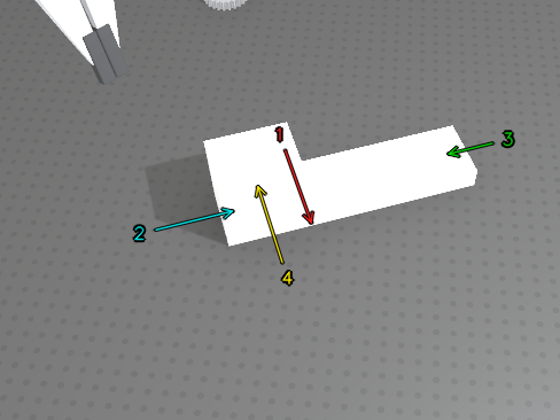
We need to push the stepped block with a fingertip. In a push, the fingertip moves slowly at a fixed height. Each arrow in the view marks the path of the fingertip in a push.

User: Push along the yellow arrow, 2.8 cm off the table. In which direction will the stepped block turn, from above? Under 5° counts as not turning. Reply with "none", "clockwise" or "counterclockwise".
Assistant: clockwise
